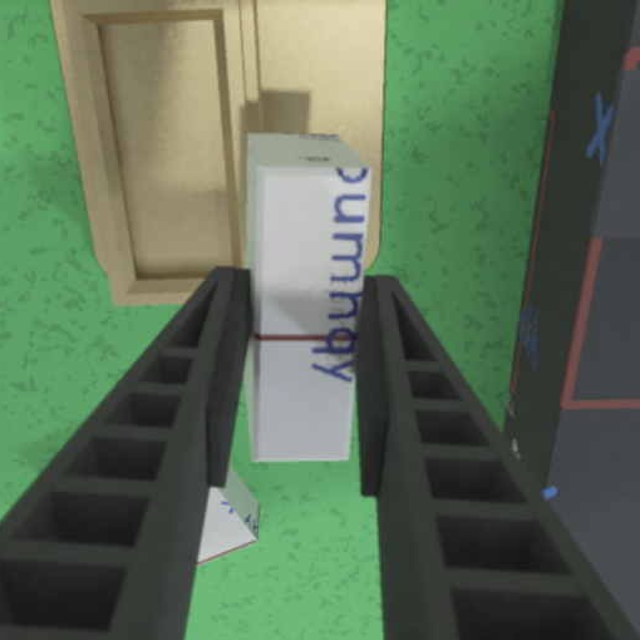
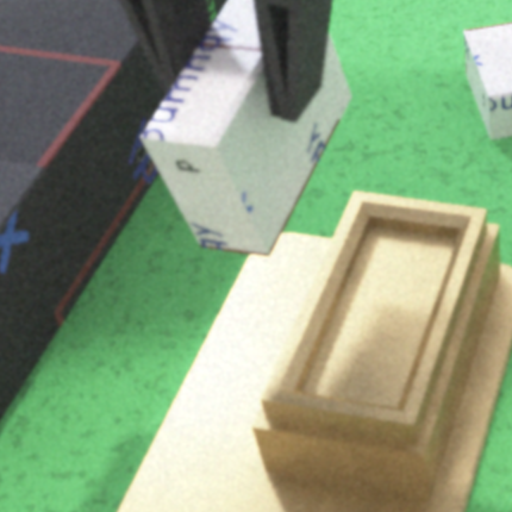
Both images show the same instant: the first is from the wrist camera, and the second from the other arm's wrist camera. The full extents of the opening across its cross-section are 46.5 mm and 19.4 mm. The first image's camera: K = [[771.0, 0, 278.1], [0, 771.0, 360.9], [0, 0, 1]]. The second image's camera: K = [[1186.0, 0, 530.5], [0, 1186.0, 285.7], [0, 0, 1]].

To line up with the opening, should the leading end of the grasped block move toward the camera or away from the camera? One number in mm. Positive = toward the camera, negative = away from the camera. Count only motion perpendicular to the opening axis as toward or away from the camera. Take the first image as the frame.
5
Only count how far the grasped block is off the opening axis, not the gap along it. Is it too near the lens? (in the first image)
No
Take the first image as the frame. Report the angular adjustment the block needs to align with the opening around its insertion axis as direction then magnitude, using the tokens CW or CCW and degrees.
CCW 4
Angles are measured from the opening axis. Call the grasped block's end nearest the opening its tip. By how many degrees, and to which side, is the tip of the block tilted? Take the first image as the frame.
4° to the left
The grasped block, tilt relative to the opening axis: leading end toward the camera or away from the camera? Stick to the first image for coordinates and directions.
away
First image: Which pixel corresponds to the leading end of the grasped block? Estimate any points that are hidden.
[287, 261]
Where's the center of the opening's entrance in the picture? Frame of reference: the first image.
[169, 165]
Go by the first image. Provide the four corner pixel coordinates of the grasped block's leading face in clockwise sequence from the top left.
[252, 137], [331, 138], [317, 369], [249, 369]
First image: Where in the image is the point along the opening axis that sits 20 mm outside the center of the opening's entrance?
[151, 203]
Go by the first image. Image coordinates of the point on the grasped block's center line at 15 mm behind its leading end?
[296, 291]
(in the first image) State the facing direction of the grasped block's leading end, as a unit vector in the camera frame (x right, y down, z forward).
[-0.08, -0.41, 0.91]
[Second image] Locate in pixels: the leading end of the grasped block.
[281, 172]
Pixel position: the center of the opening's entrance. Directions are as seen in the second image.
[381, 297]
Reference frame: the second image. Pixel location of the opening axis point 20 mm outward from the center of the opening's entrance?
[369, 222]
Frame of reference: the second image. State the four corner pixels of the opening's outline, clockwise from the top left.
[368, 208], [460, 221], [396, 400], [292, 383]
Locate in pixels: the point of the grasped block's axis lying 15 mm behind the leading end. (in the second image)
[256, 114]
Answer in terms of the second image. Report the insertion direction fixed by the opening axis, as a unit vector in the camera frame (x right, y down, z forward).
[0.01, 0.68, 0.73]
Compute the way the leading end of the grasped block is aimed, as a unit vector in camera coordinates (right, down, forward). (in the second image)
[0.13, 0.61, 0.78]
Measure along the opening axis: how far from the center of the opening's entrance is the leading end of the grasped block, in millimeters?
19 mm
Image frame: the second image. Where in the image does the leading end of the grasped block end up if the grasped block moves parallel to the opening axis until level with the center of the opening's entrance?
[296, 242]
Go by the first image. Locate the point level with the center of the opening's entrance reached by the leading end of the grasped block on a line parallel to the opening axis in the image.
[288, 219]
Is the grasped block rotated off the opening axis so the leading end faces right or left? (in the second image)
right
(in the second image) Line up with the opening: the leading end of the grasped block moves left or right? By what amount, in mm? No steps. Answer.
14 mm right
